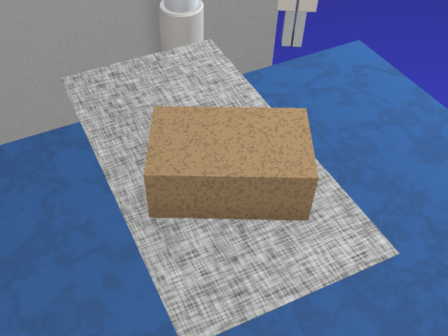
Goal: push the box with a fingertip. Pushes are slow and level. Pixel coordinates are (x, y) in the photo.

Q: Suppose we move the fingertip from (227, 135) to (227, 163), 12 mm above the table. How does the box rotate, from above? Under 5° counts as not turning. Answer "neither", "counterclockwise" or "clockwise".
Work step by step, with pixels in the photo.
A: In the photo, it goes mostly down.
The center of mass is at (229, 161). Projected to the push's height, it's at (228, 176).
The push's line passes through the center of mass.
Pushing down, through the center of mass, slides it with almost no turn.
Answer: neither
